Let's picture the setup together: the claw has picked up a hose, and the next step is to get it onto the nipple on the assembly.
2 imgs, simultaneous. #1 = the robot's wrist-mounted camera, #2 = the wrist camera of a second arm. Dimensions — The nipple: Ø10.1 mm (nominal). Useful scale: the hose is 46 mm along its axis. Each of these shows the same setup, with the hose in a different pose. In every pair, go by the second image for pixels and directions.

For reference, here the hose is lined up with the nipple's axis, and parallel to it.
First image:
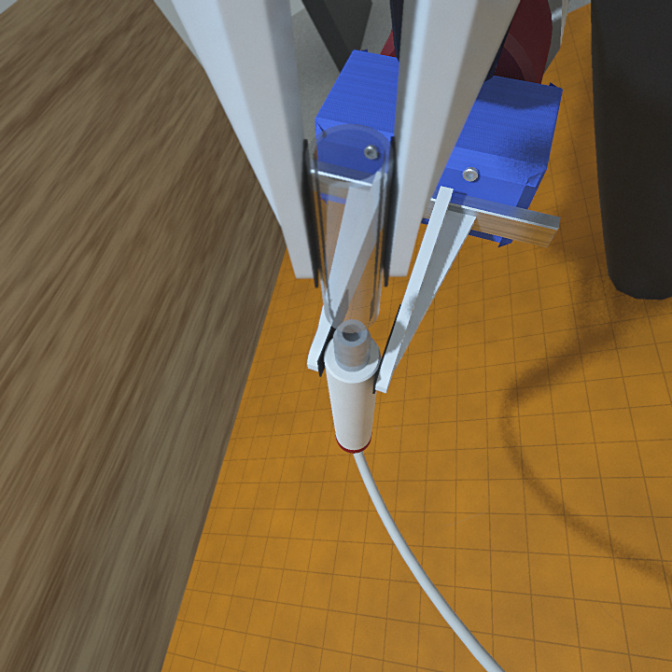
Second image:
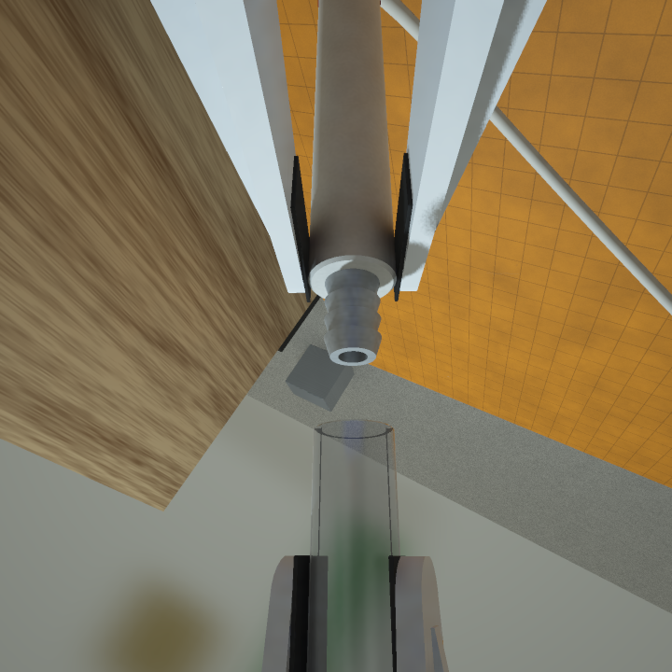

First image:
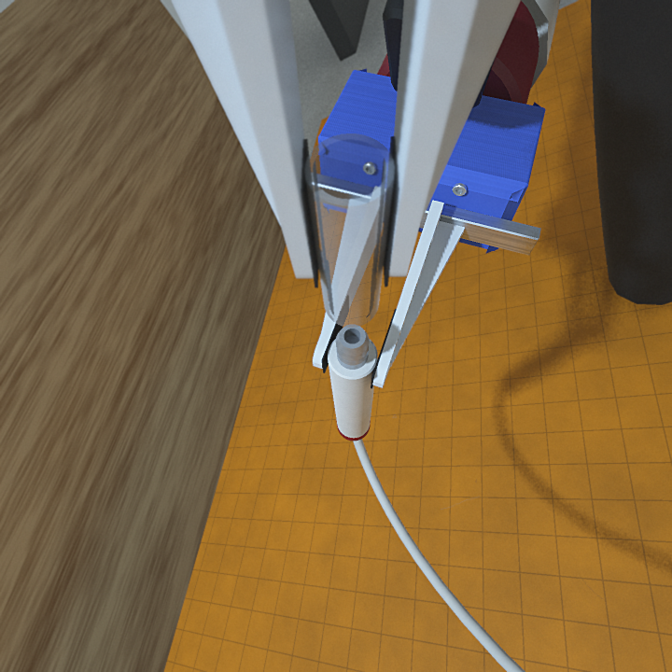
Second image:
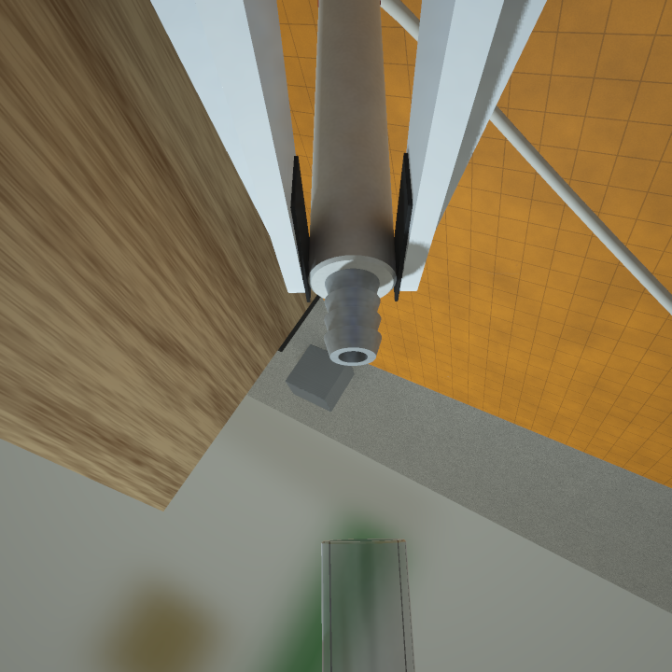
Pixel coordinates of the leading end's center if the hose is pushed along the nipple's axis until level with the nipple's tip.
(360, 366)

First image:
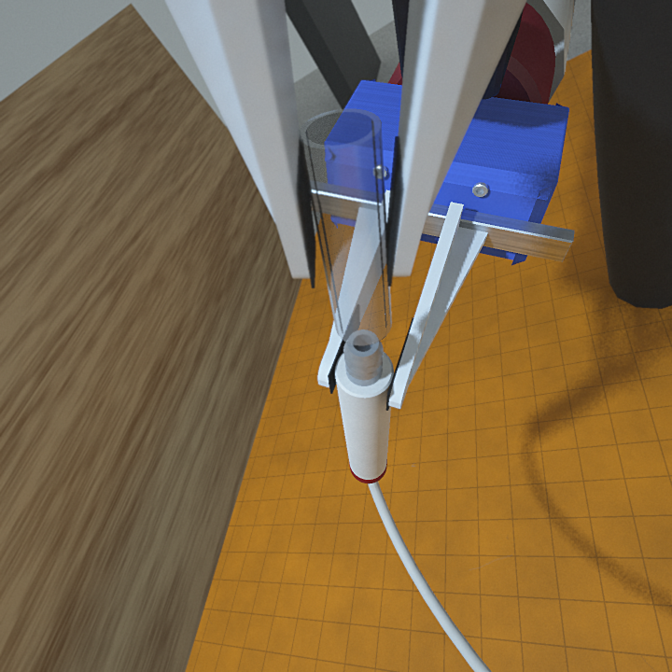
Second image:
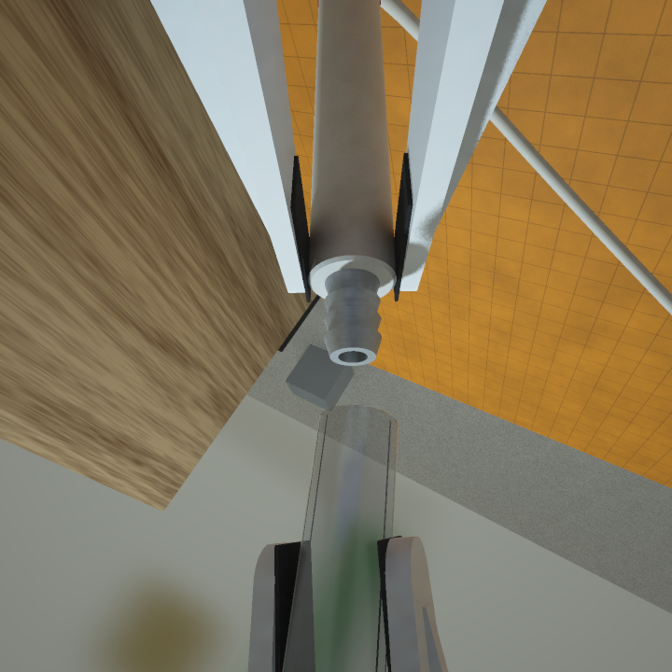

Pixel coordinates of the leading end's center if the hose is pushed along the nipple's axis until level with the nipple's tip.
(357, 359)
